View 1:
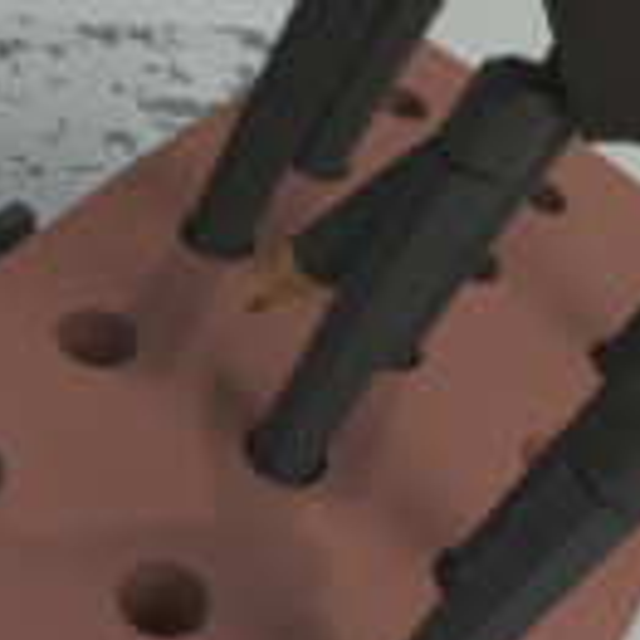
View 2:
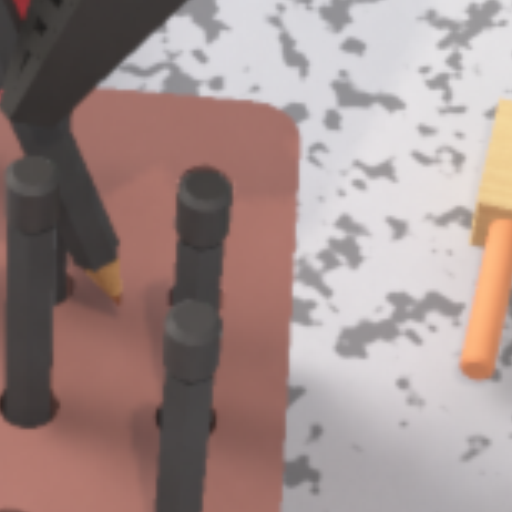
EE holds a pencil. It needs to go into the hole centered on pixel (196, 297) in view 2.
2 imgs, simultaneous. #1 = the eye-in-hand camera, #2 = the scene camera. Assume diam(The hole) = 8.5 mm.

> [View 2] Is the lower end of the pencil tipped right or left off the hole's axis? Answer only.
Right

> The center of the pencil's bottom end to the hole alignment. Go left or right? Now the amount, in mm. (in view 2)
11.3 mm right

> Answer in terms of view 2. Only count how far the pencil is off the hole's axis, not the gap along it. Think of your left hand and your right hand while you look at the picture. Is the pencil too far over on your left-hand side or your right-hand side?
It's too far over on the left-hand side.

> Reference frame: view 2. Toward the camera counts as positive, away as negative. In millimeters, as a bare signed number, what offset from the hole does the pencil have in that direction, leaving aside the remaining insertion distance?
7.5

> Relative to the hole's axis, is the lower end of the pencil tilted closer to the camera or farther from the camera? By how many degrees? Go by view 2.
0°

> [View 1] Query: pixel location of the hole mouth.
(97,336)

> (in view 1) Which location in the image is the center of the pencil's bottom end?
(249,311)

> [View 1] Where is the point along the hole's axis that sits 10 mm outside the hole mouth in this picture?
(124,265)

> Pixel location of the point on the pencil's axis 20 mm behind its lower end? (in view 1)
(383,210)

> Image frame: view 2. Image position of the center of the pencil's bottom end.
(119,303)

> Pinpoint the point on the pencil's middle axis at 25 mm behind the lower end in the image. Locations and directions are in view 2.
(67,187)

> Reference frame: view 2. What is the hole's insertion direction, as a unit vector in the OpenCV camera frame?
[-0.04, 0.71, 0.70]

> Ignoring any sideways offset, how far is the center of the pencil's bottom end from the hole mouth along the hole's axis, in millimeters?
6.3 mm

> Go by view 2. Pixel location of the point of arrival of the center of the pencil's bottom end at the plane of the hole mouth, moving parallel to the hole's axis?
(117,331)

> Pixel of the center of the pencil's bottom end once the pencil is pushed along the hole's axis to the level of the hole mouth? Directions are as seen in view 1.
(228,352)

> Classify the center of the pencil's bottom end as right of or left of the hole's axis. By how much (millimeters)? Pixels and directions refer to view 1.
12.9 mm right

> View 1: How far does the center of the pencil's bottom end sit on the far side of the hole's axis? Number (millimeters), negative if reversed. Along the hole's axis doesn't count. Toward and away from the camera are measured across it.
+4.0

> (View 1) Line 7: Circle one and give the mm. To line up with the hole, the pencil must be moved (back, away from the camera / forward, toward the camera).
Forward, toward the camera, 4.0 mm
